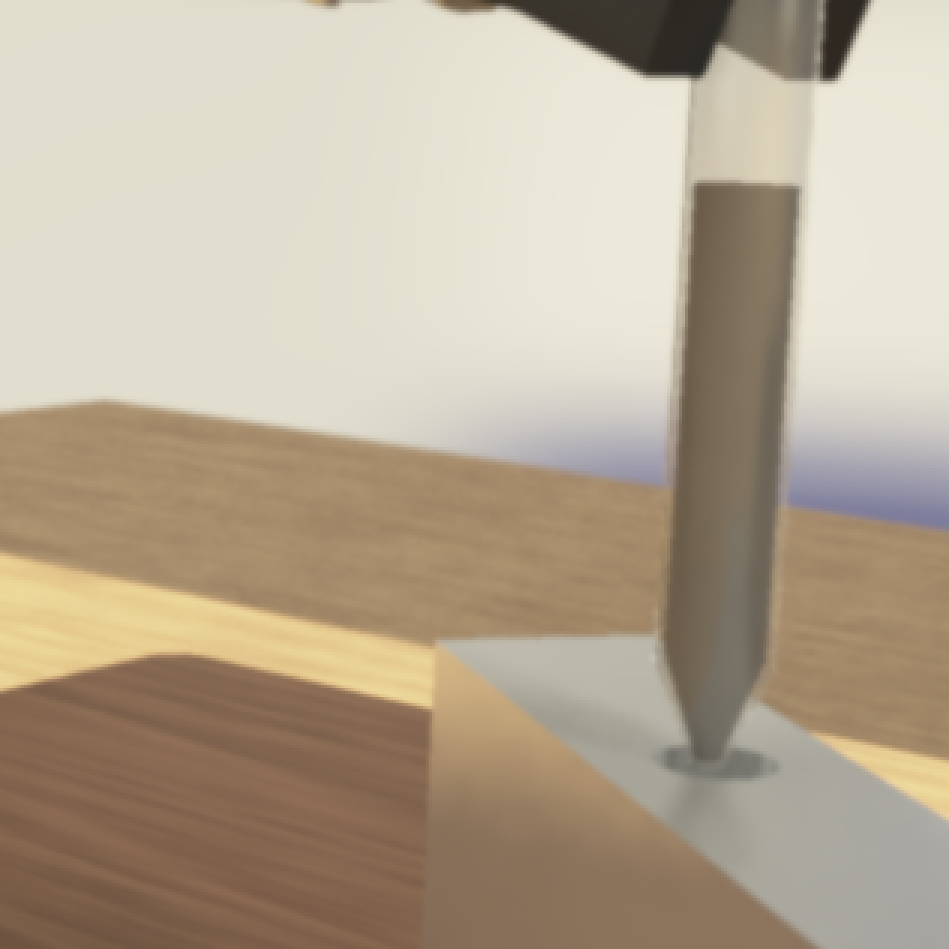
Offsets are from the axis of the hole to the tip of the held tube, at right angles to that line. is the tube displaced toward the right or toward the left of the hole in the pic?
toward the left
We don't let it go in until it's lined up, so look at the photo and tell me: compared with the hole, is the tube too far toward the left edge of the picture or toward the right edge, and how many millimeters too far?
Toward the left edge, 0.7 mm
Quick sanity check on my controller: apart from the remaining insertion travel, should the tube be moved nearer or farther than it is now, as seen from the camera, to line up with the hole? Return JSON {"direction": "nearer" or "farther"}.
{"direction": "farther"}
